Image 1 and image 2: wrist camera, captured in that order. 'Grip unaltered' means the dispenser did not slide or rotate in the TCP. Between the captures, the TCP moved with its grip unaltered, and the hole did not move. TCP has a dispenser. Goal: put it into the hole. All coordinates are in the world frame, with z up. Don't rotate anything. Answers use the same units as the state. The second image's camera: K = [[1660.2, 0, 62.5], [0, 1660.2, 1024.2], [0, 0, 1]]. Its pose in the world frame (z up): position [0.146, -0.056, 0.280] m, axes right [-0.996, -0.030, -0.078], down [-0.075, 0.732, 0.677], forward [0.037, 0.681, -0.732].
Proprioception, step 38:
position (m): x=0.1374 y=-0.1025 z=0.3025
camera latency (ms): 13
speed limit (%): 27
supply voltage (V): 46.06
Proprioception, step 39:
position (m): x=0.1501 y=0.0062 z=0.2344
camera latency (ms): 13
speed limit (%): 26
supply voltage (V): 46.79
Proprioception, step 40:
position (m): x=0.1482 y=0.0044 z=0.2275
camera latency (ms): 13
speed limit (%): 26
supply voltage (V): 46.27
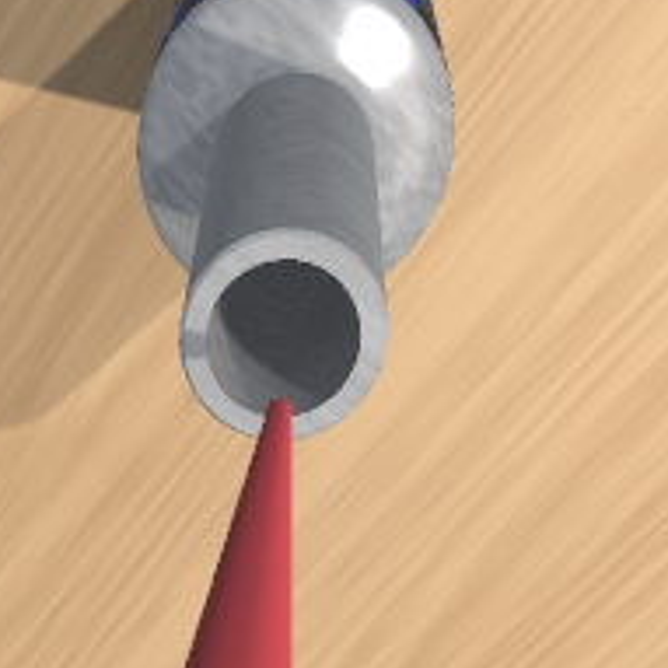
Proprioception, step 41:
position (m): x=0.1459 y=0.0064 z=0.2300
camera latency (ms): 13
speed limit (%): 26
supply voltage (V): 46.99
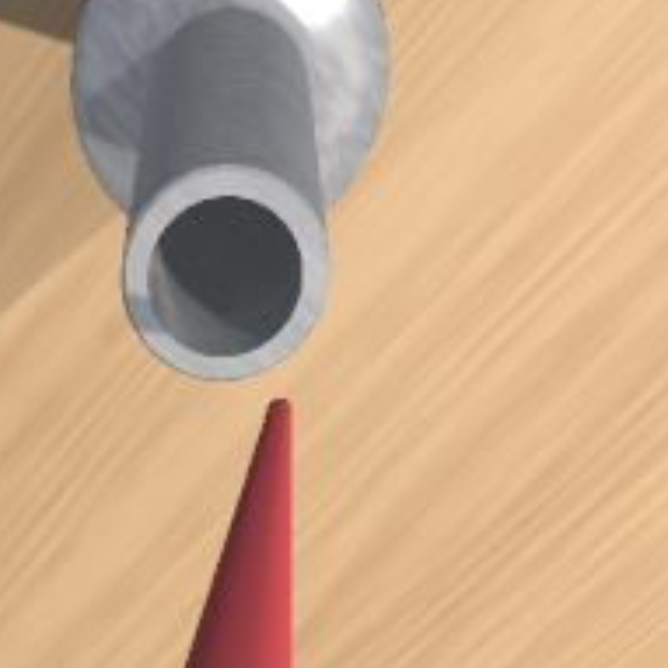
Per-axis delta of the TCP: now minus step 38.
x=0.0085 y=0.1089 z=-0.0725
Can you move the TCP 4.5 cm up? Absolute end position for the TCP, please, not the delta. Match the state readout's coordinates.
x=0.1459 y=0.0064 z=0.2750
